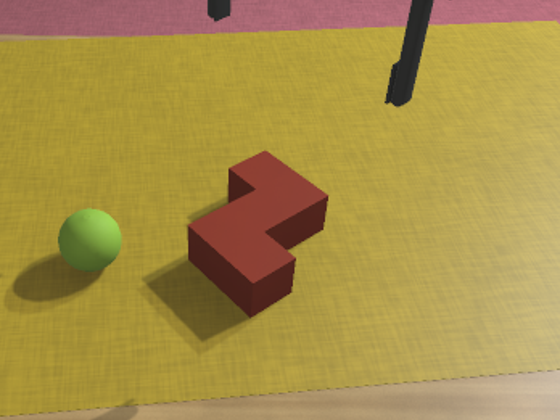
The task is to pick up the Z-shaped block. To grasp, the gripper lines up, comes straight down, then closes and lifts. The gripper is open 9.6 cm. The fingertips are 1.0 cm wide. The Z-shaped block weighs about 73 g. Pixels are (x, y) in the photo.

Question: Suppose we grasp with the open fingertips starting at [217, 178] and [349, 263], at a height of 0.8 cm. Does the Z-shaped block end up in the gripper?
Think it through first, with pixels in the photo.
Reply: Way in: clear.
The fingers overlap it by 1.7 cm from their tips.
Width at the pads: 5.2 cm
Once gripped, the pads press on it about 5° from head-on.
Weight: about 73 g
Center of mass: [258, 227], 2.2 cm horizontally from the middle of where it's gripped
The pads can hold that.
Answer: Yes
